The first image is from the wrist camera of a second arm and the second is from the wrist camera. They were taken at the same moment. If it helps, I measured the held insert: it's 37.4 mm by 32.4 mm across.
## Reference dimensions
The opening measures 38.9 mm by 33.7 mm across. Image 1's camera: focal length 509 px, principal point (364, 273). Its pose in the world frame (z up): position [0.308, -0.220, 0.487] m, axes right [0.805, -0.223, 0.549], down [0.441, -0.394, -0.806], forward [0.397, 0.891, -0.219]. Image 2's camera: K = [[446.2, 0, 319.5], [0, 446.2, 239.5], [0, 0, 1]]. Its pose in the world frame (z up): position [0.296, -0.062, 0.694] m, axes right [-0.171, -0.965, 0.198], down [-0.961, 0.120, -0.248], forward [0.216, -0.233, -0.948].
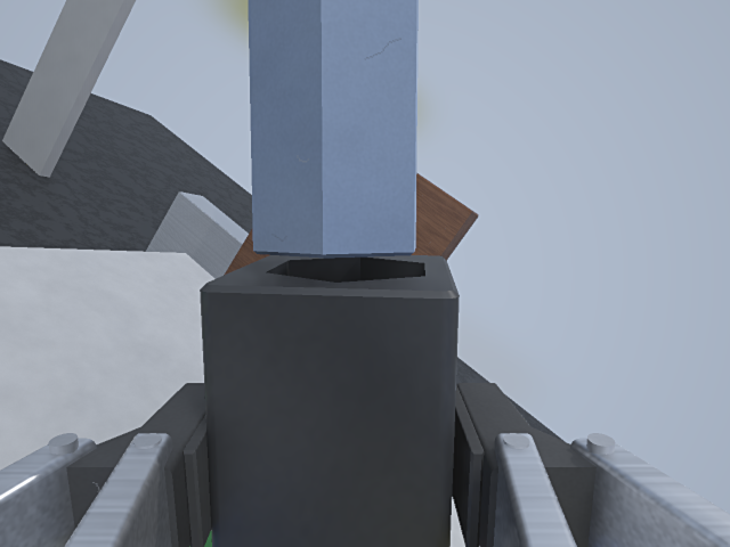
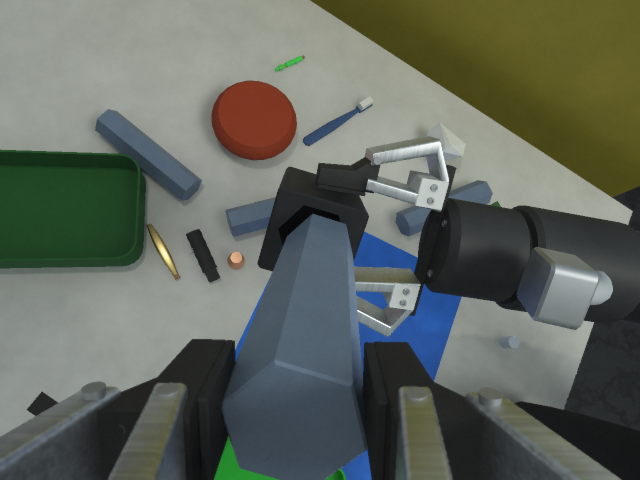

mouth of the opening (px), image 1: (350, 267)
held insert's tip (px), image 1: (339, 252)
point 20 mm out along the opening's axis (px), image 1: (350, 177)
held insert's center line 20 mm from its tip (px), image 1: (339, 158)
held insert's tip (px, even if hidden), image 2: (320, 246)
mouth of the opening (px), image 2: (312, 238)
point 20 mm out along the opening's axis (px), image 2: (312, 250)
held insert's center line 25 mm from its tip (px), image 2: (318, 261)
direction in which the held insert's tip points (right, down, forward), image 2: [0.04, -0.29, 0.96]
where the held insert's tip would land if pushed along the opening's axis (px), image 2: (320, 243)
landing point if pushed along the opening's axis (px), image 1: (339, 270)
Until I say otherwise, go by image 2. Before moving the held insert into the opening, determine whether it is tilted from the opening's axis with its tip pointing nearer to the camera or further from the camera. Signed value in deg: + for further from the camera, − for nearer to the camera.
0.5
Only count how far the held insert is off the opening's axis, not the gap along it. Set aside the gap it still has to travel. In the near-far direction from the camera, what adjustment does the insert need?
Move it nearer the camera.
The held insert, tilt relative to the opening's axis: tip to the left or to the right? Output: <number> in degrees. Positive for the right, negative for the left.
3.4
